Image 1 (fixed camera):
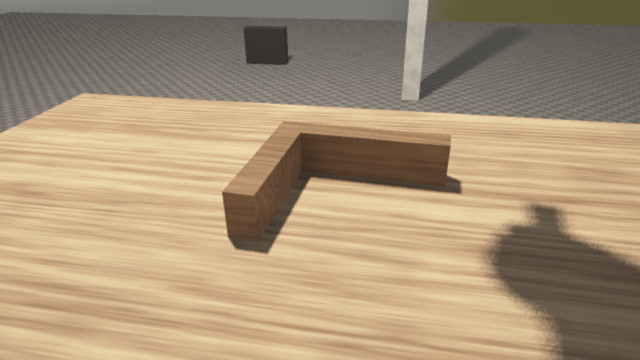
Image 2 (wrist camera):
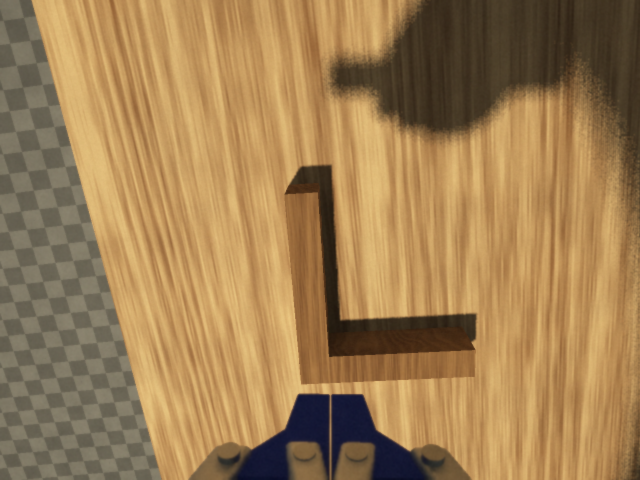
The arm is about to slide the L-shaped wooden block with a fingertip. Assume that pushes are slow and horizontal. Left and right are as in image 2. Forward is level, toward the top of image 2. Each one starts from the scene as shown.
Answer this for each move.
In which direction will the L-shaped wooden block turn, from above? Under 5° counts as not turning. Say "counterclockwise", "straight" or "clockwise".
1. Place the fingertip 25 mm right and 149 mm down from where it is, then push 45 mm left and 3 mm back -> counterclockwise
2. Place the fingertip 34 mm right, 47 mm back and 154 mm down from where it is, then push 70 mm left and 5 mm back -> straight
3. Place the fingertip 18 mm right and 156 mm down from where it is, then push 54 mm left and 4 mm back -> counterclockwise
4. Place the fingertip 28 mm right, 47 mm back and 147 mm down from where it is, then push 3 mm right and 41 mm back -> clockwise
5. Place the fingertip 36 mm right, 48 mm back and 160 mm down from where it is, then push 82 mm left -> straight
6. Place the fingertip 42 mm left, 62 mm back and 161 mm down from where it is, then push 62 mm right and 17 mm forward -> straight
